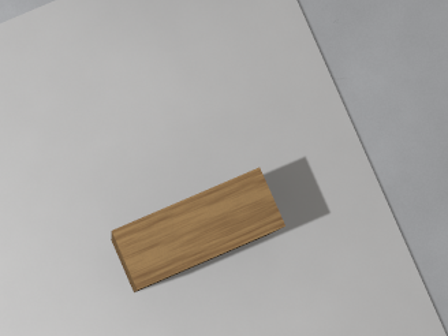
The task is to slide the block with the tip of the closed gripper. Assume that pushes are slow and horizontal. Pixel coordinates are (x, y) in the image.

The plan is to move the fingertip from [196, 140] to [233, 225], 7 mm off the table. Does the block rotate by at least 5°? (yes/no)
yes

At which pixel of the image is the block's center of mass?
[193, 233]

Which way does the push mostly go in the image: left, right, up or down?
down
